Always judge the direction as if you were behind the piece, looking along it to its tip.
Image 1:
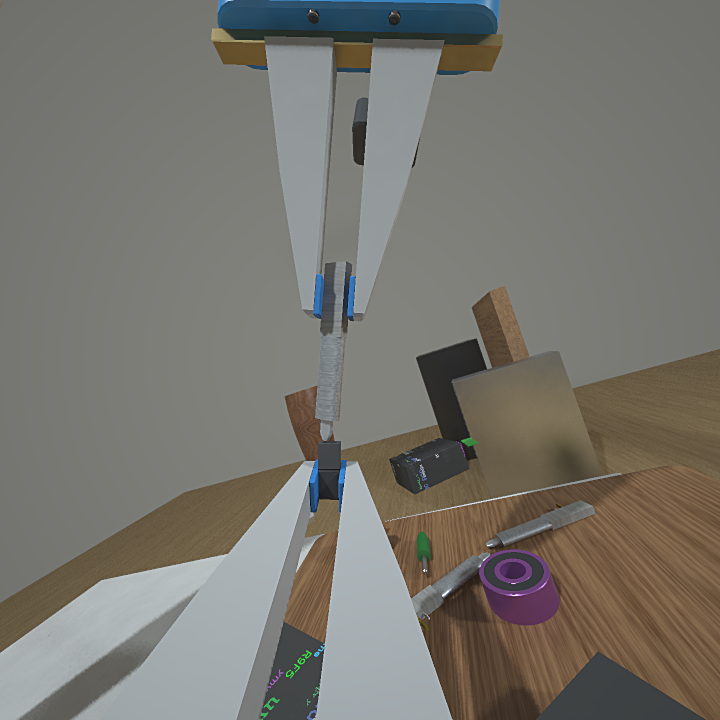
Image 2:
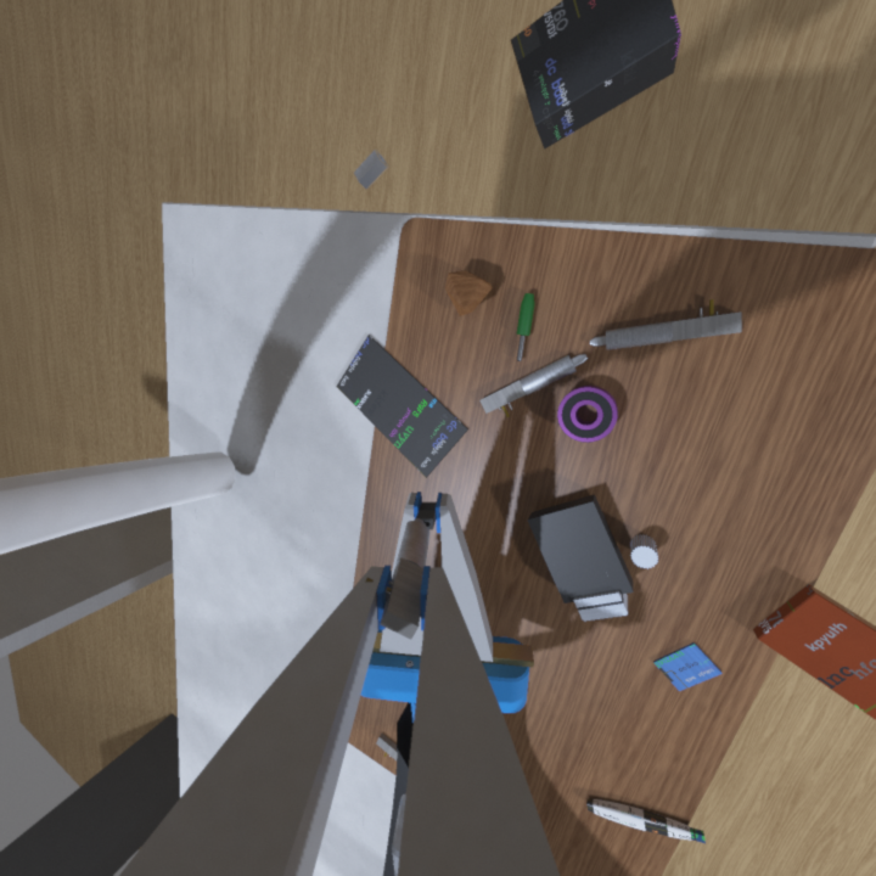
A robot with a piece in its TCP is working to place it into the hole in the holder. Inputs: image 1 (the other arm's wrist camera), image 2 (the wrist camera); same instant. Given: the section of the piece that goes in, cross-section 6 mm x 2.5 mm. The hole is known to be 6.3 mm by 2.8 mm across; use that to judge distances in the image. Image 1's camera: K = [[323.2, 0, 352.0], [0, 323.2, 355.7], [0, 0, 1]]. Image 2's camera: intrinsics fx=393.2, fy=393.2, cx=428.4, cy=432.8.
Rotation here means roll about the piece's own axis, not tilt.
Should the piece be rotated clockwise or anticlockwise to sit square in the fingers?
anticlockwise
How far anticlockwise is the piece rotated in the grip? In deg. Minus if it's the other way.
-27.6
